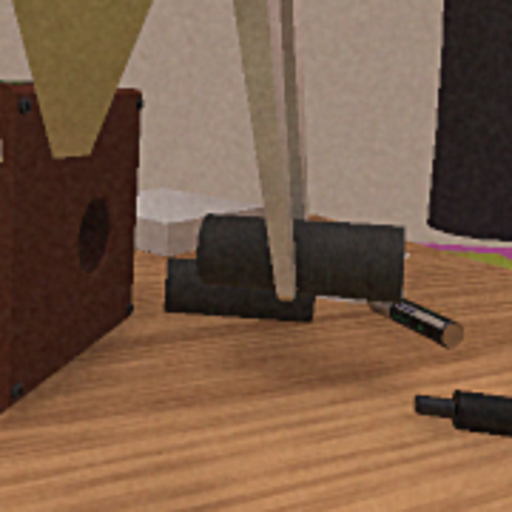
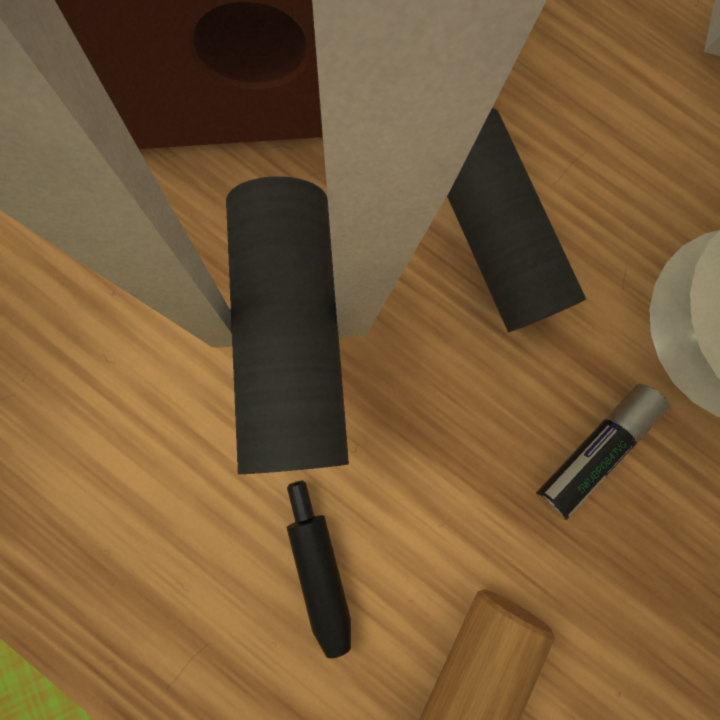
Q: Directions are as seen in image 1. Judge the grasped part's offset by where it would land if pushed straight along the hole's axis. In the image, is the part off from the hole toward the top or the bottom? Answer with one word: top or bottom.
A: top
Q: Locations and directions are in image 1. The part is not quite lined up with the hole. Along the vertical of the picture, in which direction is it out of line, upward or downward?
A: Upward
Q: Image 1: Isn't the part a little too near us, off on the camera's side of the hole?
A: No
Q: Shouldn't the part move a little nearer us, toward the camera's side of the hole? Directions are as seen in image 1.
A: Yes
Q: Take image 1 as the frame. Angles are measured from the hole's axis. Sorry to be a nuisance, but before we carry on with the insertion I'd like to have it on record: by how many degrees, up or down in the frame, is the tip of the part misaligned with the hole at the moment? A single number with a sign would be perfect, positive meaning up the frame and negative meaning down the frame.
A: -2.9°
